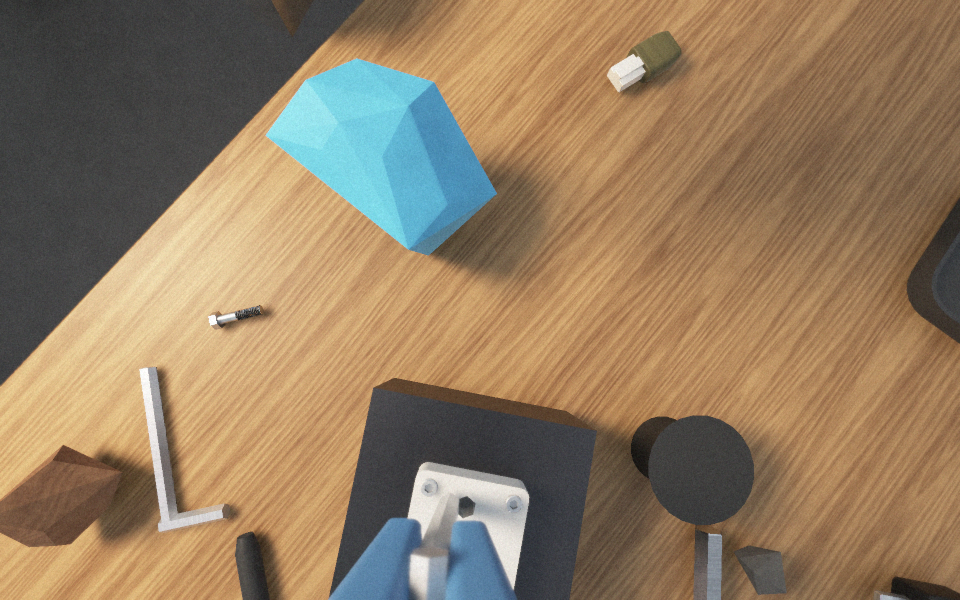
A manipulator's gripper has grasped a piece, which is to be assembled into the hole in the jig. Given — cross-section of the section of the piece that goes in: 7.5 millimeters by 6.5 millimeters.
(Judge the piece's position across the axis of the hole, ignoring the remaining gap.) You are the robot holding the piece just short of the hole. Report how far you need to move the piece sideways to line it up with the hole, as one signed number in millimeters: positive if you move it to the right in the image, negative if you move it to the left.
+5 mm
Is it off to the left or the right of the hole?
left
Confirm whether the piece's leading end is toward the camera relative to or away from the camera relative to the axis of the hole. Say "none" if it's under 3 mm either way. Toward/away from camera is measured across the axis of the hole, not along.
none
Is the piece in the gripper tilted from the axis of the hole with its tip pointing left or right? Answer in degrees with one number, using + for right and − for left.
1
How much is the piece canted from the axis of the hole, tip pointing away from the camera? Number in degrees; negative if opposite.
11
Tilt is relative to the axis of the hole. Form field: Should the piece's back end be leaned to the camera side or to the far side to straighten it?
The back end should be leaned 11° to the far side.
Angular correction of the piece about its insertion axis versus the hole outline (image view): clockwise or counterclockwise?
clockwise
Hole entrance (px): [465, 507]
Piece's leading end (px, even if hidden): [450, 503]
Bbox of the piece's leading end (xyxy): [441, 493, 458, 512]
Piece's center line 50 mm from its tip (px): [439, 538]
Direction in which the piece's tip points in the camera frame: [0.00, 0.27, 0.96]
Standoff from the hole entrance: 3 mm
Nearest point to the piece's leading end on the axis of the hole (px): [465, 510]
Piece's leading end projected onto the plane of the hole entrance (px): [450, 500]
